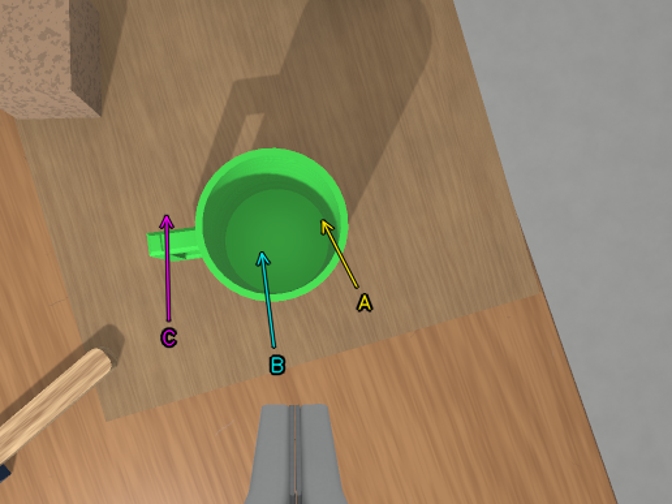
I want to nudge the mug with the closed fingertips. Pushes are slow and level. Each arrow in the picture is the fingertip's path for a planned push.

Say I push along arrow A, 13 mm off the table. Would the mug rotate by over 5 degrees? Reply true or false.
true
